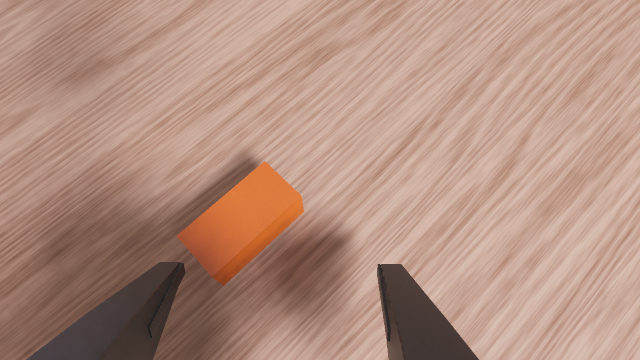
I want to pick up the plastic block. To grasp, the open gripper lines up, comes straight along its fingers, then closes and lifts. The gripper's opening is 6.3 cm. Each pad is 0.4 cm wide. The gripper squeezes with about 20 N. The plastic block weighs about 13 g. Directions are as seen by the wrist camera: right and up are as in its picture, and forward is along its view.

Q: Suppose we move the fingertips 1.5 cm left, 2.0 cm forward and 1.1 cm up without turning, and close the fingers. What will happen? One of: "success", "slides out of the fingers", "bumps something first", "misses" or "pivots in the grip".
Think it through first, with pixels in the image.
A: Open fingertips: (161, 227) and (329, 228)
Their height above the table: 0.9 cm
Way in: clear.
The fingers overlap it by 1.5 cm from their tips.
Width at the pads: 3.3 cm
Once gripped, the pads press on it about 5° from head-on.
Weight: about 13 g
Center of mass: (244, 223)
The pads can hold that.
Answer: success

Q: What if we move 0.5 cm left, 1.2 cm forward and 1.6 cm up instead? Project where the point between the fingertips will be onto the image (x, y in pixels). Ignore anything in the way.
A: (270, 216)

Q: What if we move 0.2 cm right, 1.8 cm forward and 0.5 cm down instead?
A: (290, 272)
